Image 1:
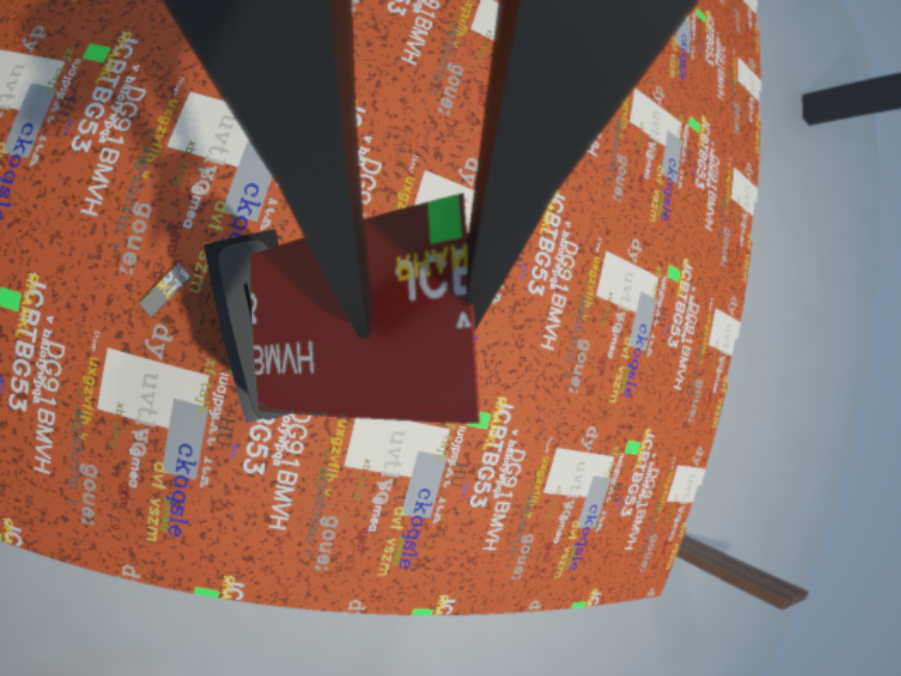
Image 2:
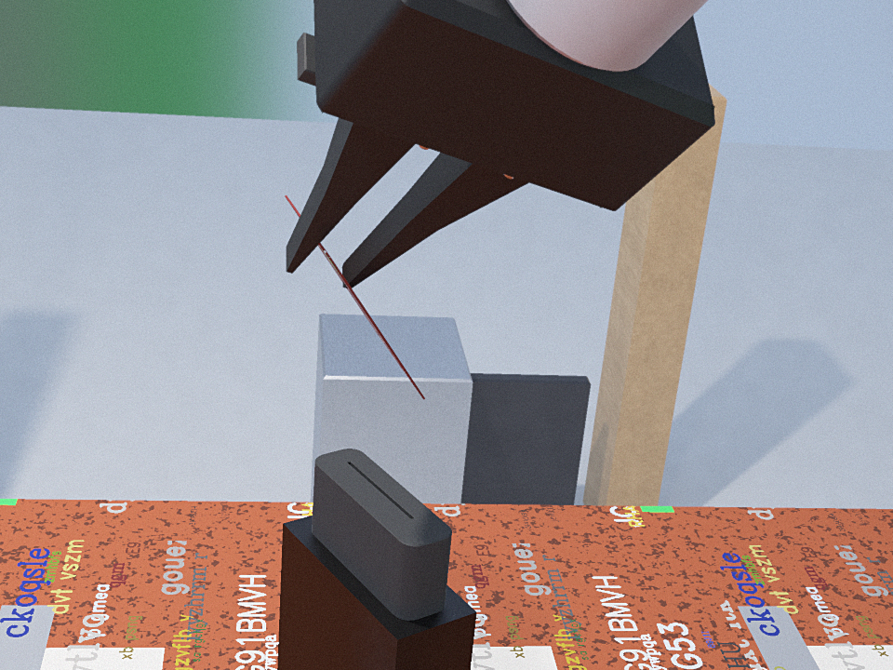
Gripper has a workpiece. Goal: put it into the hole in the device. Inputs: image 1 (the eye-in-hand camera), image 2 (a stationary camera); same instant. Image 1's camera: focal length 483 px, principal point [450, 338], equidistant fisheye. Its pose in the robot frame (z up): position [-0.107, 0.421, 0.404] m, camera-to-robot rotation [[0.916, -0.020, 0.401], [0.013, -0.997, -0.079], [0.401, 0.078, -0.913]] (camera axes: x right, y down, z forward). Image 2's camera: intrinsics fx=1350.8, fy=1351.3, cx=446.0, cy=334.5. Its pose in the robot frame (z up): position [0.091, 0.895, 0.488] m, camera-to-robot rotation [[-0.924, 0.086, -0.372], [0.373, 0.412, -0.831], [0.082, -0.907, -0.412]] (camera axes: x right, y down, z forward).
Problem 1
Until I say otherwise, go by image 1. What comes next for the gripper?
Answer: Swing the workpiece's back end 34.0° left and 6.2° toward the bottom of the picture, pivoting on its tip. Turn it 12.3° counterclockwise, as seen from its back end. Shift the workpiece 2 mm right and 8 mm toward the bottom of the picture. Then slide it straight in.
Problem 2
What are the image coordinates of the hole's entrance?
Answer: [257, 339]
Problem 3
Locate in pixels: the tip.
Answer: [253, 332]
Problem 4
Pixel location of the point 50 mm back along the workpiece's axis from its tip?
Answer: [357, 319]
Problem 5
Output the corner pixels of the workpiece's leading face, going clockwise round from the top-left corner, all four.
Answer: [250, 258], [252, 258], [260, 406], [258, 407]
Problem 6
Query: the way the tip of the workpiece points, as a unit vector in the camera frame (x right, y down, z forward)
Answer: [-0.84, 0.06, 0.54]
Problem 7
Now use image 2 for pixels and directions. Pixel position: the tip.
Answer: [400, 365]
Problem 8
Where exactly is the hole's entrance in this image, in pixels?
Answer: [380, 489]
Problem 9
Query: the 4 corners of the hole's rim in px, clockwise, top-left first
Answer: [348, 462], [351, 462], [413, 516], [410, 517]
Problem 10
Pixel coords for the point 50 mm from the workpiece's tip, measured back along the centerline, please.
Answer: [348, 287]
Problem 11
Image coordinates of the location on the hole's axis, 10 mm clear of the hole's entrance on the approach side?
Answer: [381, 469]
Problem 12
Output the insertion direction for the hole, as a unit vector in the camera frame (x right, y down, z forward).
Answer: [-0.08, 0.91, 0.41]
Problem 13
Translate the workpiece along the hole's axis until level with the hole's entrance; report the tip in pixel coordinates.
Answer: [390, 497]
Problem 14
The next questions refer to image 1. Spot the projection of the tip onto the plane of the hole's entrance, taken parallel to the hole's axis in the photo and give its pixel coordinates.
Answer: [252, 323]
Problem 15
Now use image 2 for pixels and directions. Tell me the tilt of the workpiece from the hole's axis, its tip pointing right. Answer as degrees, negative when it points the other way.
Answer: 28.3
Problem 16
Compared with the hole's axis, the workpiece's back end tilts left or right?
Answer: left
